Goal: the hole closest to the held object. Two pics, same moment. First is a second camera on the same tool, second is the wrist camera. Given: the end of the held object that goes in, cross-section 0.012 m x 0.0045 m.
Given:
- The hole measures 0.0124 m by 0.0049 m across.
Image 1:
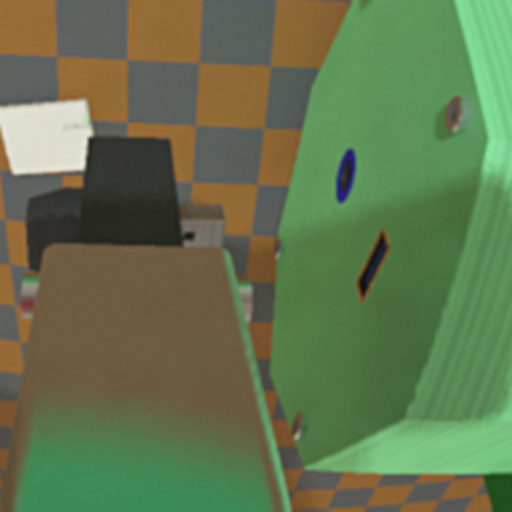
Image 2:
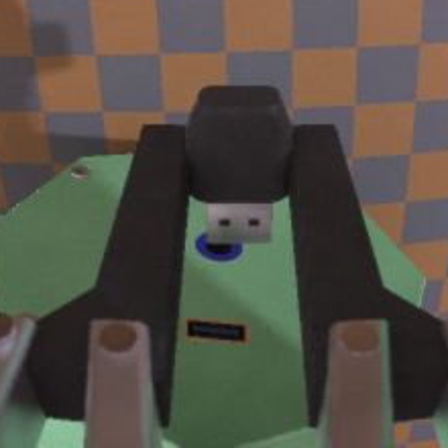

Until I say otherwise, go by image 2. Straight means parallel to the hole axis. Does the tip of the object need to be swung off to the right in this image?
No.
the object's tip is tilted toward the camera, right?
no
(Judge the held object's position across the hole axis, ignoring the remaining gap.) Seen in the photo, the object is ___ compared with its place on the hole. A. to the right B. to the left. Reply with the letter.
A
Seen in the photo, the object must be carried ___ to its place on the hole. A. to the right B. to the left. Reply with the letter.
B
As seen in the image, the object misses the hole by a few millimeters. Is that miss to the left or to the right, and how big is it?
To the right, 0.8 mm
